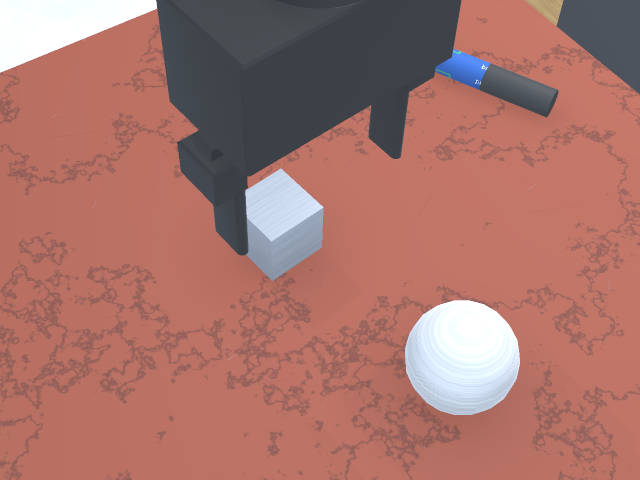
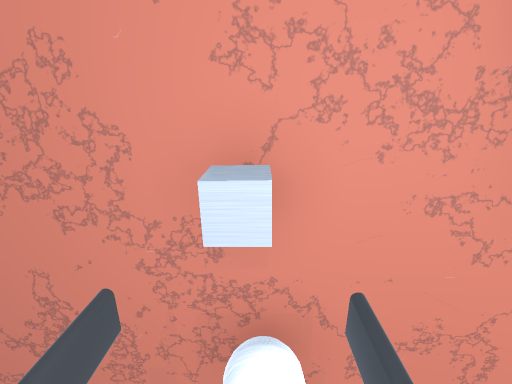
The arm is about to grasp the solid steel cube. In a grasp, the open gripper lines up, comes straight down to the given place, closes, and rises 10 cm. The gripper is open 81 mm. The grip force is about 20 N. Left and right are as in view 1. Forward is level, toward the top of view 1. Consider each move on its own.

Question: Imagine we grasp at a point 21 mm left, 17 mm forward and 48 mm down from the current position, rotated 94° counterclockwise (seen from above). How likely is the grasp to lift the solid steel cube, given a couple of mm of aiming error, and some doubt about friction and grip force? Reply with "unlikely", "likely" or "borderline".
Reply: likely

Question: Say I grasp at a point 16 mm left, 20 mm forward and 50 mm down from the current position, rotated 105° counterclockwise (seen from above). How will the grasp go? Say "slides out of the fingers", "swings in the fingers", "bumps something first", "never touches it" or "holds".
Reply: holds
